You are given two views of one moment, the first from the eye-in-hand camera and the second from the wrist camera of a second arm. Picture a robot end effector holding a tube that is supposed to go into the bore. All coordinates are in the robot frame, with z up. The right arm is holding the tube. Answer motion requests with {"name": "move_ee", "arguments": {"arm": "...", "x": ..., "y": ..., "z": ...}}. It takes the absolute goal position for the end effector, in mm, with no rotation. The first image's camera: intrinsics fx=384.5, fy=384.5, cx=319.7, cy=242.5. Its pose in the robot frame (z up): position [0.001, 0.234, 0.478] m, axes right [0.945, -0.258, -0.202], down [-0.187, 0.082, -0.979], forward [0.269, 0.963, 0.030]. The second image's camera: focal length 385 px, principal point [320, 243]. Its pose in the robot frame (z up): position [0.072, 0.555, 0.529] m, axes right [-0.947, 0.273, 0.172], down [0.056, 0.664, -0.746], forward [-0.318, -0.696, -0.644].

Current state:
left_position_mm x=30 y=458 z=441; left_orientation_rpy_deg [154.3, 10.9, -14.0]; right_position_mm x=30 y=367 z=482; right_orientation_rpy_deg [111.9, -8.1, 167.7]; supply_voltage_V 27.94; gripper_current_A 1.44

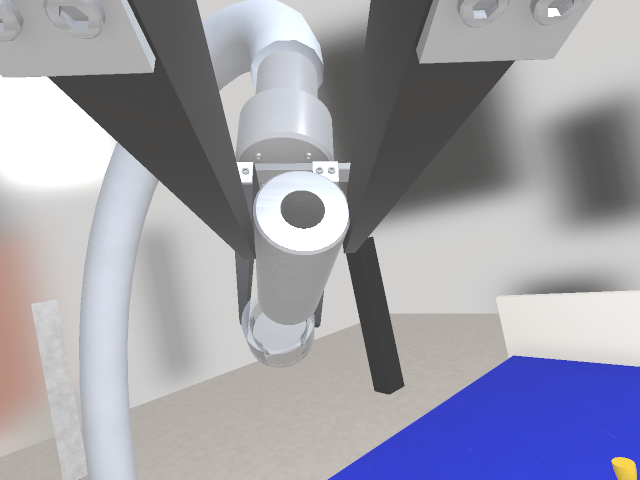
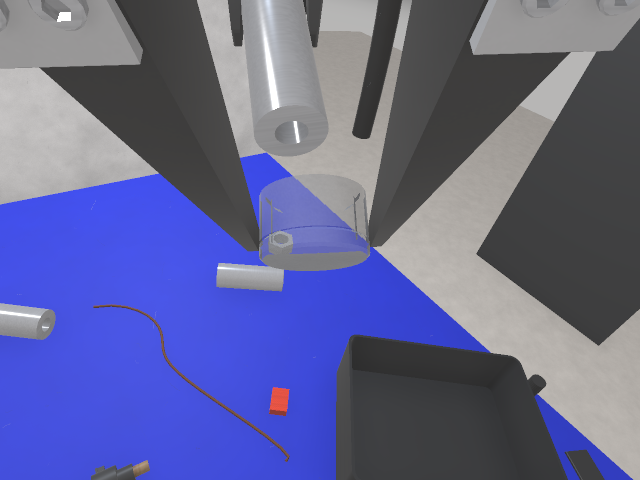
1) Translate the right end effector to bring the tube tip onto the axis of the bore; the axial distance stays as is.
{"name": "move_ee", "arguments": {"arm": "right", "x": 23, "y": 369, "z": 484}}
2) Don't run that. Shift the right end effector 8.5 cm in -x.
{"name": "move_ee", "arguments": {"arm": "right", "x": -55, "y": 367, "z": 482}}
